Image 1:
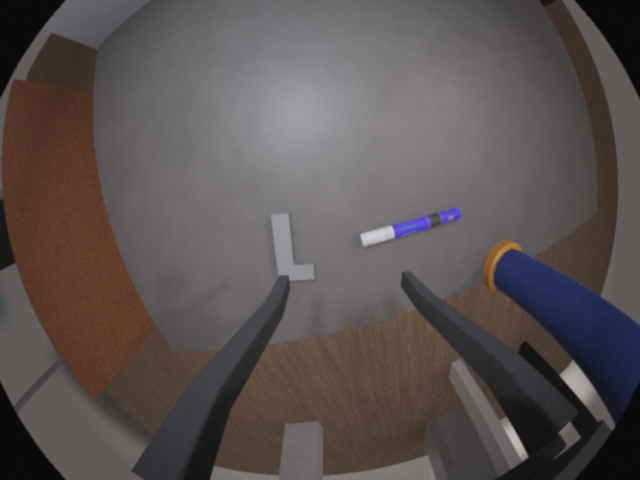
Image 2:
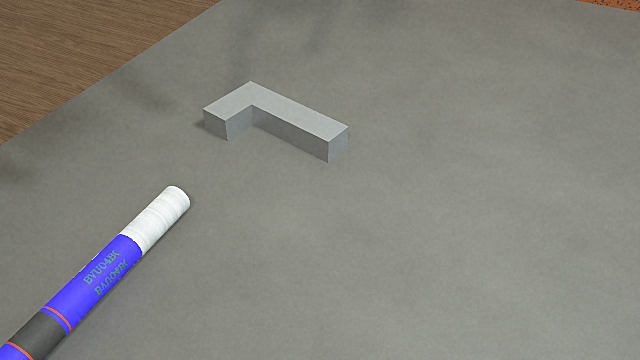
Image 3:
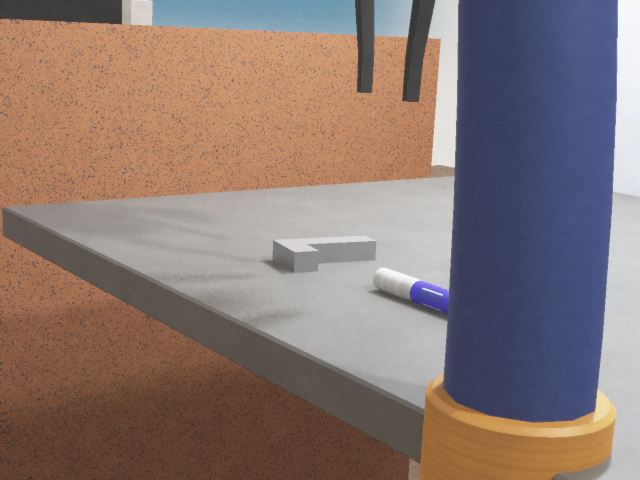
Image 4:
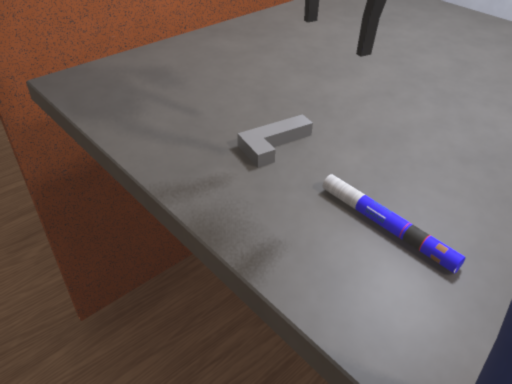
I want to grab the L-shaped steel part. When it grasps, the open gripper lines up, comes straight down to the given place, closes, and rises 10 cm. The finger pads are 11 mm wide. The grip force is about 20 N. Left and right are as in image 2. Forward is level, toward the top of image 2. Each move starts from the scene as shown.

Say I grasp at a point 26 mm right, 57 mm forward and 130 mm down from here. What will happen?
It's held firmly, and lifts cleanly.

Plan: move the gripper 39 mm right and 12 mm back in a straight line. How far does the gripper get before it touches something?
All the way

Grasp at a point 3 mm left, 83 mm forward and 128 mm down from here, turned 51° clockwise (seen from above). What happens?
A finger catches its edge, and pushes it aside.

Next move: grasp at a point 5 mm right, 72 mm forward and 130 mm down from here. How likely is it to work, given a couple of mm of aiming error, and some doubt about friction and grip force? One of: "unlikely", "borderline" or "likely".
likely

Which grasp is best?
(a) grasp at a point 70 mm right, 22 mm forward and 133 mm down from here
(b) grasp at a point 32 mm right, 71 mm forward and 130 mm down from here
(b)

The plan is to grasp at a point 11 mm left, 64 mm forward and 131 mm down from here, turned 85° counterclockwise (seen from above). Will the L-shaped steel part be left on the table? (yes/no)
no

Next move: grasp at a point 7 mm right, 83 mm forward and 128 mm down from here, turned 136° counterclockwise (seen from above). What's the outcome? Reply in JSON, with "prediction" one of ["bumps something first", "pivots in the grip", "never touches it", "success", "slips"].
{"prediction": "slips"}

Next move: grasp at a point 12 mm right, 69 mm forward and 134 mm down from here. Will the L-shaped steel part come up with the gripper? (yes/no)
yes

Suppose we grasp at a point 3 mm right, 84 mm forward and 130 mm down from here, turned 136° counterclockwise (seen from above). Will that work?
No

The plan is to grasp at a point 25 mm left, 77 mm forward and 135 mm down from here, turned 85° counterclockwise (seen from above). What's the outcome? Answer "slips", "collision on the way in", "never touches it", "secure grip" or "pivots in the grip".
secure grip
